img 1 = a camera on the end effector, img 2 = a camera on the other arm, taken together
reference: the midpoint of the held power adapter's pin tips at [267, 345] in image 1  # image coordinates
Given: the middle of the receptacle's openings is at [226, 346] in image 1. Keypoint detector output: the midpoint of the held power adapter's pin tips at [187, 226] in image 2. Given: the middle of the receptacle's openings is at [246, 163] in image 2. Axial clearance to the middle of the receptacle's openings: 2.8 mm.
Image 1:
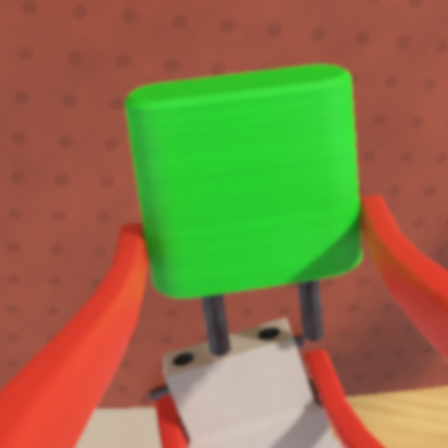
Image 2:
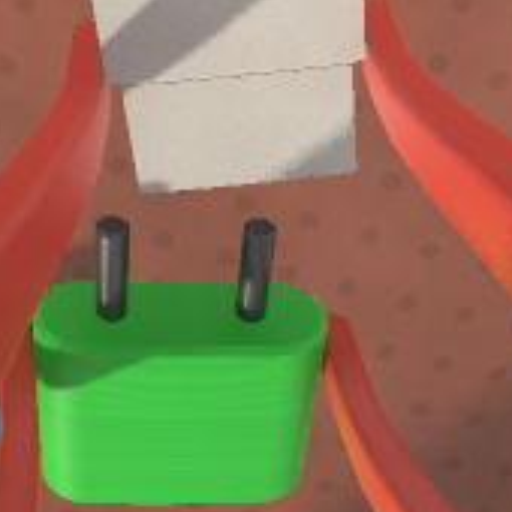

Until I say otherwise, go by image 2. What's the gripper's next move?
Tilt the held power adapter's back end 10 deg right, pivoting on its tip. Move the held power adapter 8.8 mm right and 7.9 mm farther from the camera. Then push it straight in.
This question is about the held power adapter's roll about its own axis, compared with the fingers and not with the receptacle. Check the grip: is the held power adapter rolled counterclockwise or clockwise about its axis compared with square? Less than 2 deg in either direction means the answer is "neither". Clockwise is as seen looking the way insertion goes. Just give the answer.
counterclockwise
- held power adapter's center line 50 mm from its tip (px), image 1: [240, 110]
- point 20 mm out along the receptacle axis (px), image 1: [198, 268]
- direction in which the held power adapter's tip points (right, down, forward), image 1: [0.07, 0.97, 0.22]
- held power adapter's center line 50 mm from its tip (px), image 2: [172, 452]
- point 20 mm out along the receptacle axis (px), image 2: [258, 266]
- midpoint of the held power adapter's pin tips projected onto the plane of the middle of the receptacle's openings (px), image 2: [184, 210]
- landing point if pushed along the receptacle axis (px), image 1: [270, 355]
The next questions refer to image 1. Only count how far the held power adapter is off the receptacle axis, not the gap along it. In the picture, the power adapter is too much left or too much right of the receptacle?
Too much right
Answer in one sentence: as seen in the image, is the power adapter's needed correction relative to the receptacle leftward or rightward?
Its needed correction is leftward.
